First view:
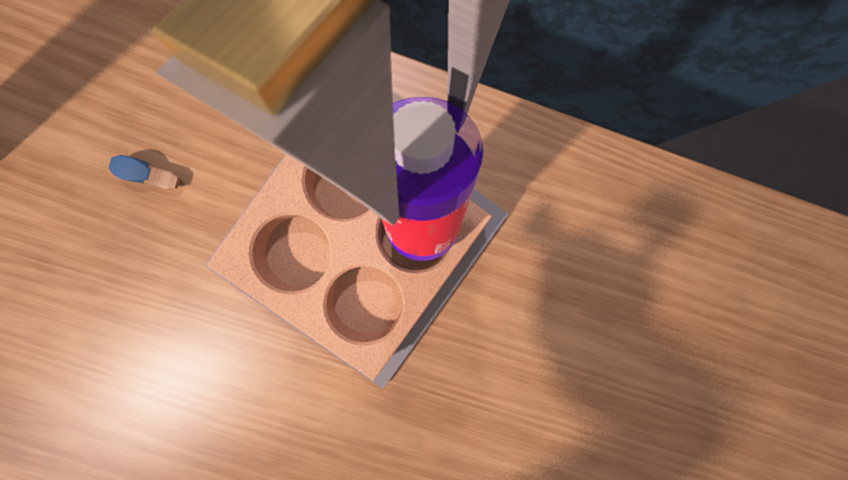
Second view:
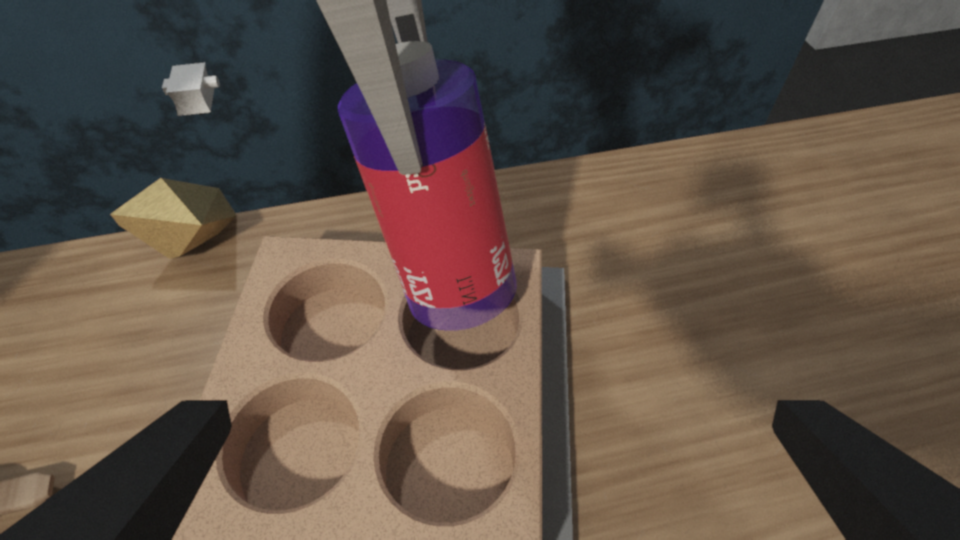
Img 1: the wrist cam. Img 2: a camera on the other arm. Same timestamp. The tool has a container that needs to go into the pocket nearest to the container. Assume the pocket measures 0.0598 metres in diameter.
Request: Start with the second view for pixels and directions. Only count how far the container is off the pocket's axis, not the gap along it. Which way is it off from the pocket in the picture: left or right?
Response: Right
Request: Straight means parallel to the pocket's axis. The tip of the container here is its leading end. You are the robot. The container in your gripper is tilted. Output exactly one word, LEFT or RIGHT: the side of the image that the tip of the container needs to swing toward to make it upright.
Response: LEFT
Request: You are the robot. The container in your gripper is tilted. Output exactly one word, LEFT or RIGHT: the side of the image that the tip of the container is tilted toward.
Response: RIGHT
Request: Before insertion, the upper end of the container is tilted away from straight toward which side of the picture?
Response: Left
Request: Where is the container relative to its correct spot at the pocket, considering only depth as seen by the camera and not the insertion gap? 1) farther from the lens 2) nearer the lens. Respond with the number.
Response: 1
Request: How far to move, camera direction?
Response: 7.1 mm toward the camera.
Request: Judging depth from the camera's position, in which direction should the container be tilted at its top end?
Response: Toward the camera's position
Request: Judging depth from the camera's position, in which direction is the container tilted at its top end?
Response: Away from the camera's position
